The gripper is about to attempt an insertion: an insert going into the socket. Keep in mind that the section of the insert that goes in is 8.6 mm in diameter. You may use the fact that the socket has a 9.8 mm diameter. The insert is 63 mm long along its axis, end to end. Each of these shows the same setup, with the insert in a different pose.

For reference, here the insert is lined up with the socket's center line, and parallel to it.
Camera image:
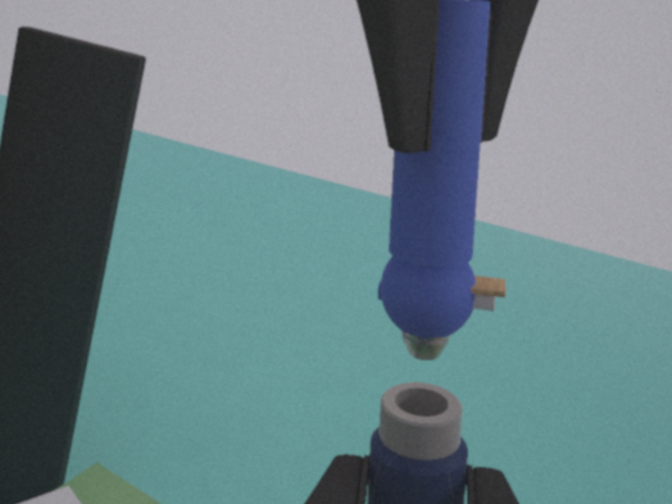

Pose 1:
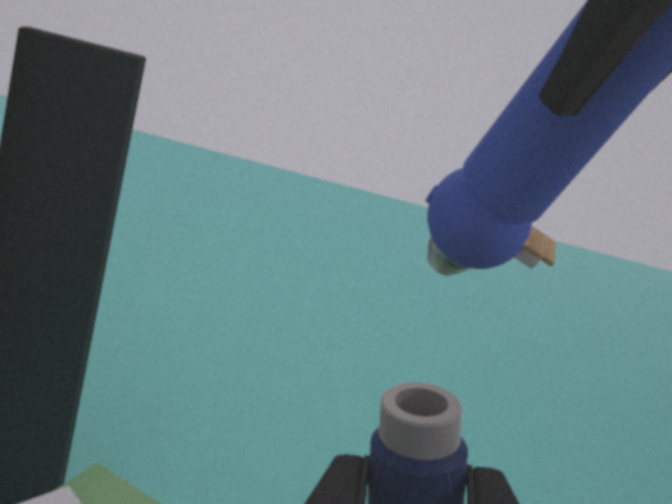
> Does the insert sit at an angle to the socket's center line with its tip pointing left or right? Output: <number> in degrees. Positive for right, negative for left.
-29

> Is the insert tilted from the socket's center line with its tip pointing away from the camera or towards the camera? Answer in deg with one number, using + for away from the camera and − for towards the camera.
21
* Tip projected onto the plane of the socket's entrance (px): [431, 407]

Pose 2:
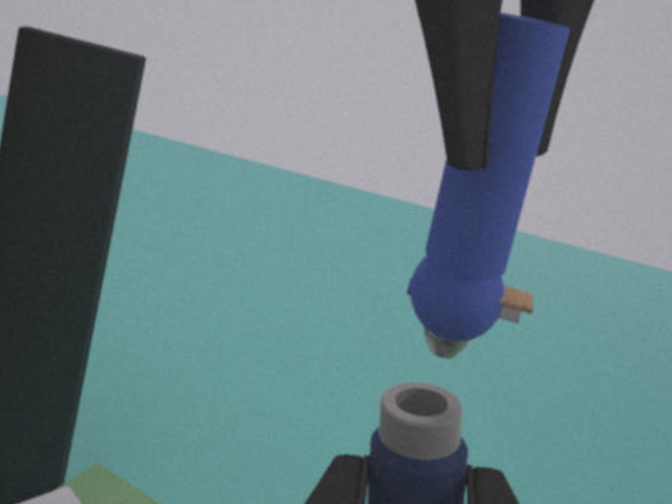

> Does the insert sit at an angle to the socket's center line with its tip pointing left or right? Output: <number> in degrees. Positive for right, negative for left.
-9

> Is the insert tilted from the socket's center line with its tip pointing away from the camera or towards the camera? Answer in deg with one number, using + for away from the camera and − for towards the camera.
5
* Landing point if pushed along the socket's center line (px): [439, 389]

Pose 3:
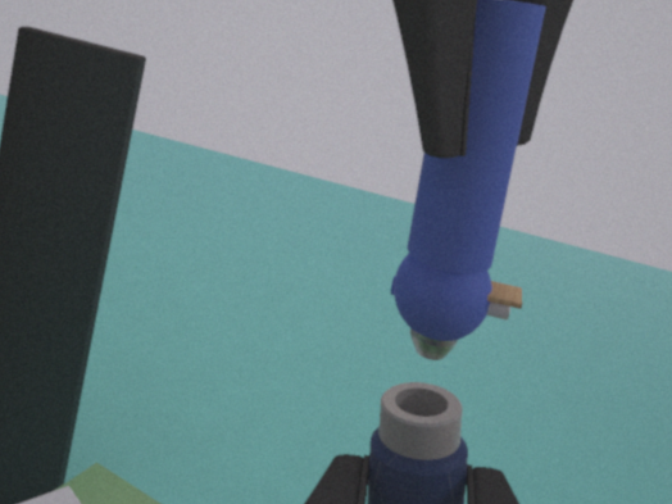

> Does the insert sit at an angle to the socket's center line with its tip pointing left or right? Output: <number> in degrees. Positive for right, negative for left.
-7

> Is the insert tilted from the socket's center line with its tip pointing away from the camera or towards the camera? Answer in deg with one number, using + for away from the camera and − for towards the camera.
4
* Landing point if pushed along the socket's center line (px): [427, 404]

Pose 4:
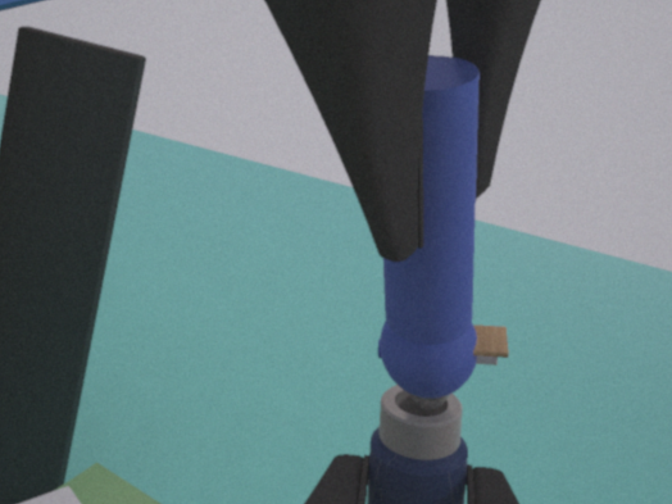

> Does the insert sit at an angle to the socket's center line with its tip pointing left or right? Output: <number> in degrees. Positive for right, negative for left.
3

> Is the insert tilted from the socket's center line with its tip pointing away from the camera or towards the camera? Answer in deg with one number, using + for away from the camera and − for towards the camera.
17
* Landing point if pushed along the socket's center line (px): [428, 402]

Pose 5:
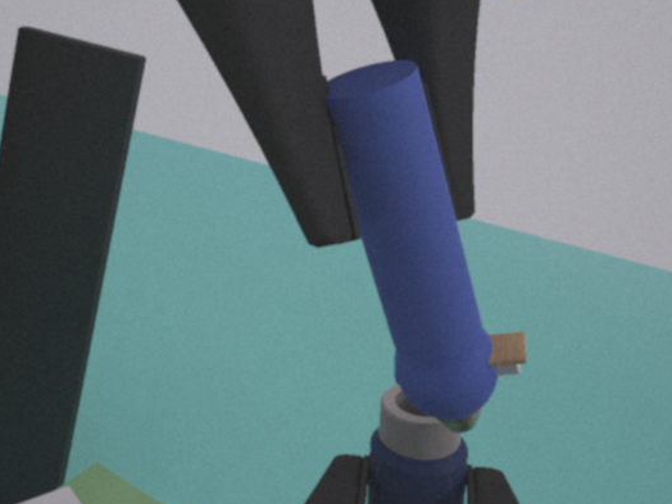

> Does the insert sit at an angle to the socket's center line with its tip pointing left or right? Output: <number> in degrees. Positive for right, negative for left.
16

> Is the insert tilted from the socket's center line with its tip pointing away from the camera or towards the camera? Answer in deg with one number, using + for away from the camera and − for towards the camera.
15
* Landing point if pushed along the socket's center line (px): [461, 426]

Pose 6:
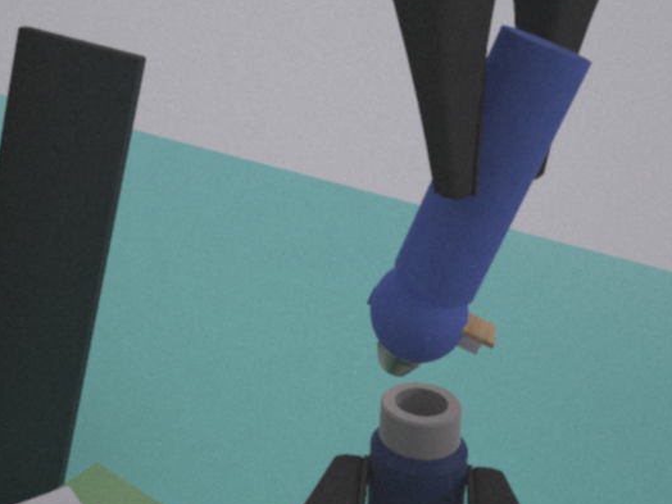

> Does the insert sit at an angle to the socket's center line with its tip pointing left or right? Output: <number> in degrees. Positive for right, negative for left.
-20

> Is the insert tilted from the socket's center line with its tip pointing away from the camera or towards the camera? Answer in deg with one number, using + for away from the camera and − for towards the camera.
7
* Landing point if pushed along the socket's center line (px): [390, 402]

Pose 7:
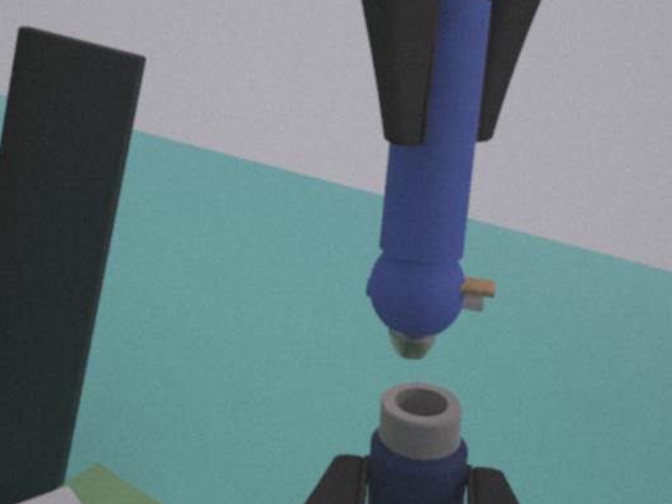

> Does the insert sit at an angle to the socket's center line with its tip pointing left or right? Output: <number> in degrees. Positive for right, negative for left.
-2

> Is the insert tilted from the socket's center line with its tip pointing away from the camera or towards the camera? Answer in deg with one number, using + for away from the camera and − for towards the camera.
-2
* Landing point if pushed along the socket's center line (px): [407, 404]
